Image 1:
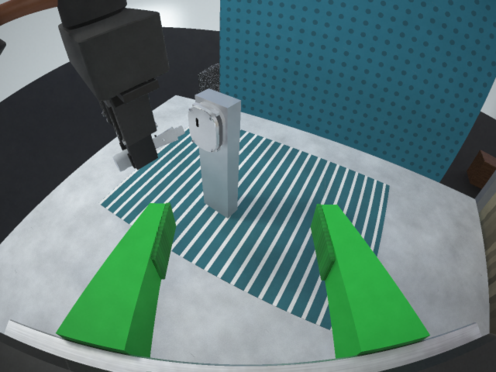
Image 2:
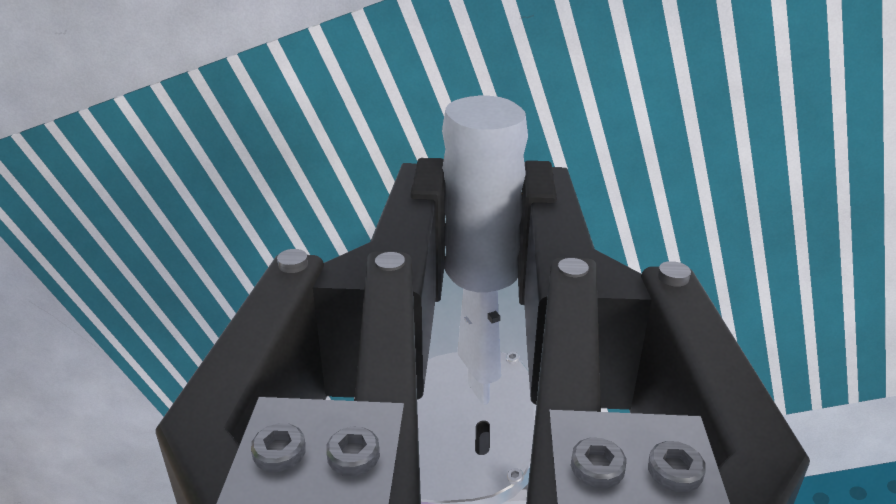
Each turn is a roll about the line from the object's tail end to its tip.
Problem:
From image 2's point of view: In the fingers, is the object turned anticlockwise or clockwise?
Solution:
Anticlockwise
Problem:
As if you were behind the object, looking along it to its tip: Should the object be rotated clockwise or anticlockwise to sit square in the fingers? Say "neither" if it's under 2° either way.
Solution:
Clockwise
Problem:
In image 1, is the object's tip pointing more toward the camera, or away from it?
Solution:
Away
